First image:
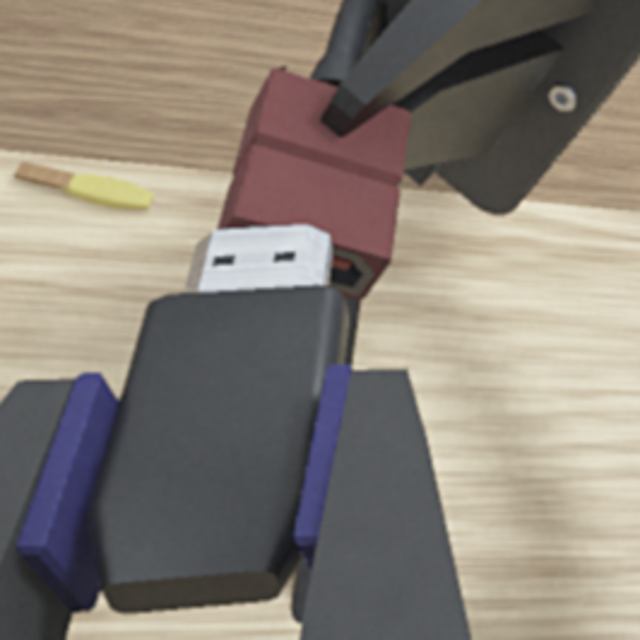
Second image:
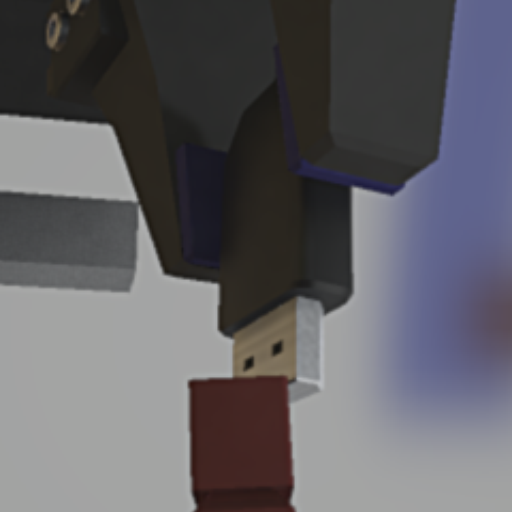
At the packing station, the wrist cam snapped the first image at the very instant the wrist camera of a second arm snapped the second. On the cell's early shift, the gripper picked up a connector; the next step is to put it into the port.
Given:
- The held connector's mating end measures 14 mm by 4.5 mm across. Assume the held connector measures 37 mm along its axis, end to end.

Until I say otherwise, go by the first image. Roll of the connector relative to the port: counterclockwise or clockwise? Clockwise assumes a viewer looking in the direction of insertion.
Counterclockwise
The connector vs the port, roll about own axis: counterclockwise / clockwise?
Counterclockwise
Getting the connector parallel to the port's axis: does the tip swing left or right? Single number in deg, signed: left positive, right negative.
-1.5
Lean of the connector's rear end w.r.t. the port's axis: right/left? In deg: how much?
1.5° right
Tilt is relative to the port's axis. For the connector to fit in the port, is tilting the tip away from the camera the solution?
No
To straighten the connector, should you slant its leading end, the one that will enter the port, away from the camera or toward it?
toward
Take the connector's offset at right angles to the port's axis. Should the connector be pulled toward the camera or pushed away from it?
pushed
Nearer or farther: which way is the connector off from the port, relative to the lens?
Nearer
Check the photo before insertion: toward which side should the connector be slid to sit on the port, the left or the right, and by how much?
The right, 4.3 mm
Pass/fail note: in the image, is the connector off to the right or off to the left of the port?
Off to the left
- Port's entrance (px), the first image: (300, 260)
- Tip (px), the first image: (264, 240)
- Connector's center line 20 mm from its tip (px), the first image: (230, 409)
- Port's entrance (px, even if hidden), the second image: (239, 404)
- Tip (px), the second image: (280, 398)
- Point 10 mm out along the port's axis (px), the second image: (235, 310)
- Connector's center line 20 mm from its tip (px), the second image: (283, 225)
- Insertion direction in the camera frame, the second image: [0.05, 0.94, -0.34]
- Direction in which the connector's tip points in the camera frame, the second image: [-0.02, 0.94, -0.33]
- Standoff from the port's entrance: 1.9 mm
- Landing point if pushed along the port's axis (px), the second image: (281, 416)
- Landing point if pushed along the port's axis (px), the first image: (267, 225)
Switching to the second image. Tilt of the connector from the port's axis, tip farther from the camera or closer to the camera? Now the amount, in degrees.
0.5° farther
